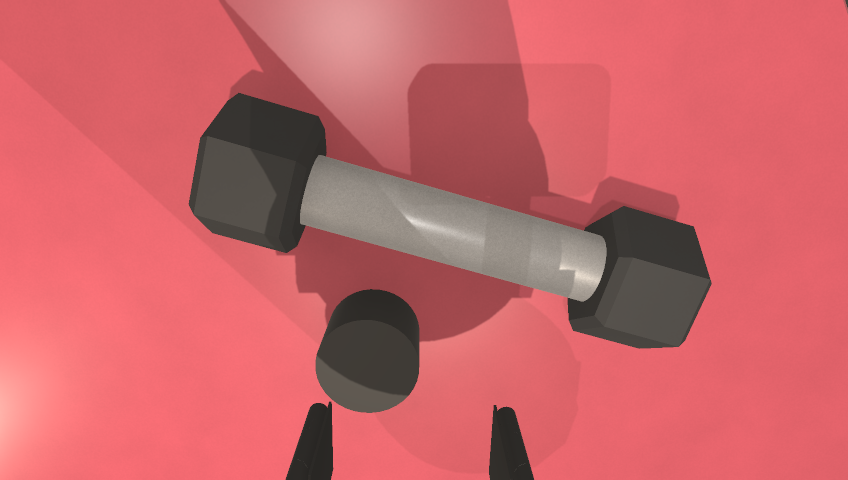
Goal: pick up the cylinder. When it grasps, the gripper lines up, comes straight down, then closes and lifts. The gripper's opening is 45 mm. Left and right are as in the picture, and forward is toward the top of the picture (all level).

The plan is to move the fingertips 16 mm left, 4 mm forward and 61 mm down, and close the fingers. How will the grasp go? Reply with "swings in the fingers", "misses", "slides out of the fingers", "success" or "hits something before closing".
success

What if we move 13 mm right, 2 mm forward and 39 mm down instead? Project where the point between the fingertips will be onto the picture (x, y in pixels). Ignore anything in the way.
(449, 362)

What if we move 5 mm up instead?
(411, 448)

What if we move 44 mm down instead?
(413, 360)
